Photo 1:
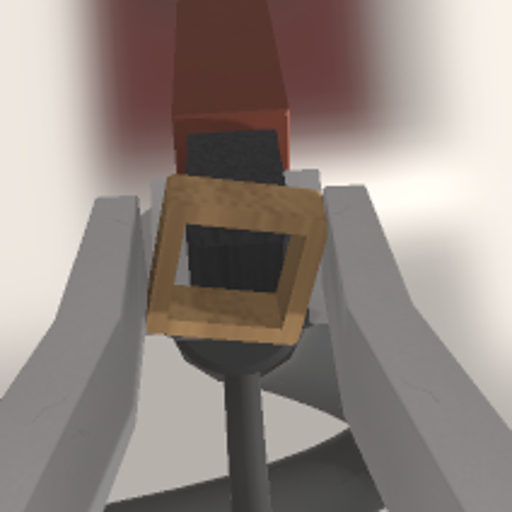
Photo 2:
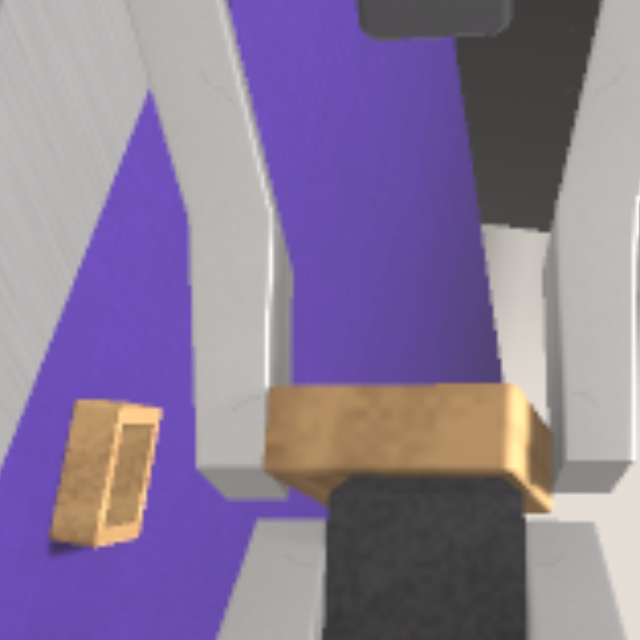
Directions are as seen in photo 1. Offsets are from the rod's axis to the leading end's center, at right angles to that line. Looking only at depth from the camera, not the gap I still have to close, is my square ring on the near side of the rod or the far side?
It's on the near side.

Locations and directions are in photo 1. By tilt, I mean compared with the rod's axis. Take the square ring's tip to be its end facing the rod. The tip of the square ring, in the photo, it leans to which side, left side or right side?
left

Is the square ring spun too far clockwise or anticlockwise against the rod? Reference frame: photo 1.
clockwise

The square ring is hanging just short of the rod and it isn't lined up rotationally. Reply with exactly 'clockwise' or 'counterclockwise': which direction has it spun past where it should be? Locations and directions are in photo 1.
clockwise

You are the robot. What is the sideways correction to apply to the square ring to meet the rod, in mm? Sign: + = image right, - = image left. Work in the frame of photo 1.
+1 mm

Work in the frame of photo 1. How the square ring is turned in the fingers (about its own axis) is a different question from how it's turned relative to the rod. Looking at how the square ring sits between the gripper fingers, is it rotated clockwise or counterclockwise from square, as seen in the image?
Clockwise

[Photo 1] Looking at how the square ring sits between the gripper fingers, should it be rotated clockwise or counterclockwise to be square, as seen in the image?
Counterclockwise

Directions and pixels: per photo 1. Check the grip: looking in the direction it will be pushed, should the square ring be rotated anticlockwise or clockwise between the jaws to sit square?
It should be rotated anticlockwise between the jaws.
